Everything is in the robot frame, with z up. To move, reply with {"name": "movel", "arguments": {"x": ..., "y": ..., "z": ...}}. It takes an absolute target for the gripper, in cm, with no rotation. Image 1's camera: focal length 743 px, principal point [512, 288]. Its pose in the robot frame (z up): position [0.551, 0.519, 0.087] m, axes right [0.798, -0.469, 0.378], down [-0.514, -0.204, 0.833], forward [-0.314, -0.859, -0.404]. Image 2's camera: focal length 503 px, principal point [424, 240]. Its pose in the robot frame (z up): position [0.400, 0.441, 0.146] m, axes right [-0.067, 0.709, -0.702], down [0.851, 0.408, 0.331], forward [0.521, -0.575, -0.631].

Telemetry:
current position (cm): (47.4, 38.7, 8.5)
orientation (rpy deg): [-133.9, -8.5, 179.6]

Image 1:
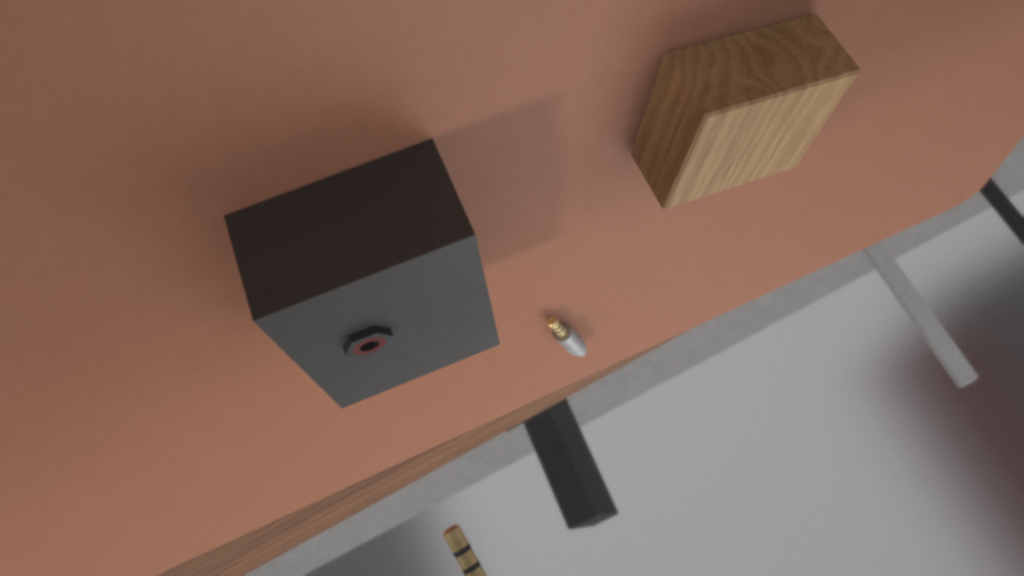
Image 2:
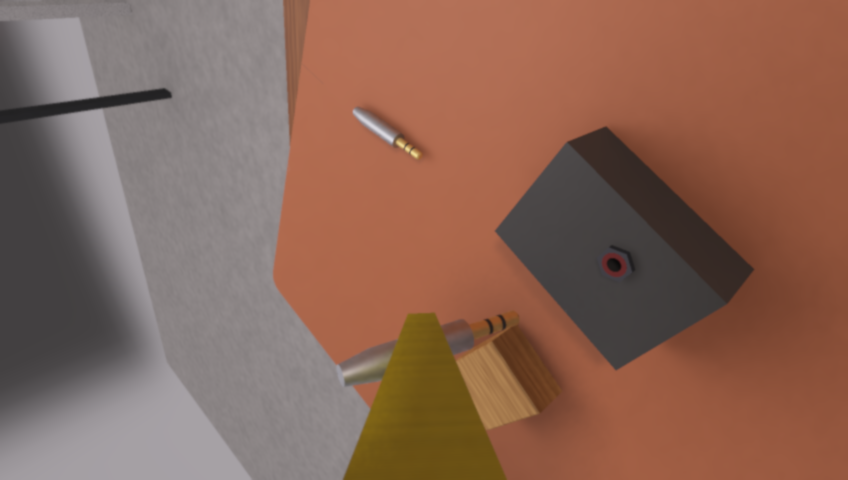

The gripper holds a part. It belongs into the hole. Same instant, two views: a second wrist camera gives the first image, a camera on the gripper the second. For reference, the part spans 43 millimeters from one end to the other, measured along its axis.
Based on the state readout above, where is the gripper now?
(47.4, 38.7, 8.5)

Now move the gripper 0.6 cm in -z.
{"name": "movel", "arguments": {"x": 47.4, "y": 38.7, "z": 7.9}}
